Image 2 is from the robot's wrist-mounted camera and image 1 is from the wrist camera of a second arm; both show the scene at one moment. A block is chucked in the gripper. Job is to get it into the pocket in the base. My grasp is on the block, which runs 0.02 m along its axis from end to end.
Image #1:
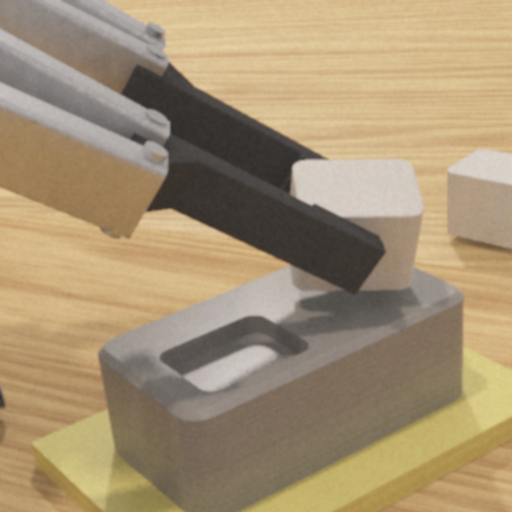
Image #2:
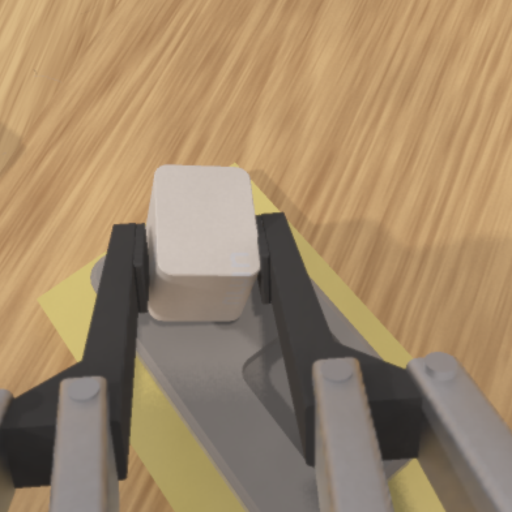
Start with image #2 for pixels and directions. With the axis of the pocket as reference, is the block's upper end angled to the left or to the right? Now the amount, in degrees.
right, 14°

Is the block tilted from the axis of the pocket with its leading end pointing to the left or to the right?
left

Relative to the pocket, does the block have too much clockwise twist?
Yes.

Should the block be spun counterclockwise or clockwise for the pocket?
Counterclockwise

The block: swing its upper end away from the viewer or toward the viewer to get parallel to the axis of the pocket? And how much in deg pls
toward, 7°

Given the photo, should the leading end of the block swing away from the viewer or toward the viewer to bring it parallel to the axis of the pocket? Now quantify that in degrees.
away, 7°

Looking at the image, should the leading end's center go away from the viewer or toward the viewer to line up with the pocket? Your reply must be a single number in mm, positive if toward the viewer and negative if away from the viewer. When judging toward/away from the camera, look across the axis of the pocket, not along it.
27.2

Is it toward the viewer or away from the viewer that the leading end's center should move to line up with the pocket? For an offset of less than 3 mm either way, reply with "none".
toward

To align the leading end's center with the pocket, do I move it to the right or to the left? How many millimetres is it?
right, 23.5 mm

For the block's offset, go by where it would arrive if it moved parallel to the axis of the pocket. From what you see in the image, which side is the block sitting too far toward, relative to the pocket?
The left
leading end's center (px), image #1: (347, 261)
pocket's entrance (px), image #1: (233, 351)
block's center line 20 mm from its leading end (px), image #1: (357, 187)
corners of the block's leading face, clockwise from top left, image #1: (285, 234), (398, 232), (412, 290), (293, 292)
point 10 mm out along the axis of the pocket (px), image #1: (229, 309)
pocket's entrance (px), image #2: (315, 389)
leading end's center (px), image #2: (192, 266)
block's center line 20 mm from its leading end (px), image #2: (206, 217)
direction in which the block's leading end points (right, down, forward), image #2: [-0.15, 0.61, 0.78]
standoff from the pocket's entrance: 6.3 mm
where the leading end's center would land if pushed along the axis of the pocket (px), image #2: (195, 277)
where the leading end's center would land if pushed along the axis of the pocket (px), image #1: (348, 286)
